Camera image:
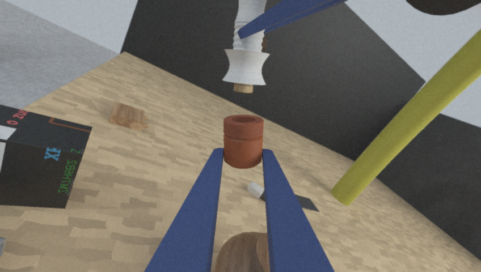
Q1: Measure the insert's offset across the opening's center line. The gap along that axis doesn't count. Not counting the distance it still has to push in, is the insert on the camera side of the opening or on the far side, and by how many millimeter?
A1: On the far side, 33 mm.
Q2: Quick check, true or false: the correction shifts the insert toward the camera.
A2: True
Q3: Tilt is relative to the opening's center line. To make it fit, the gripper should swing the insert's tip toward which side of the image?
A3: Right
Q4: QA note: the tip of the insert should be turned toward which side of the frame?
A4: Right
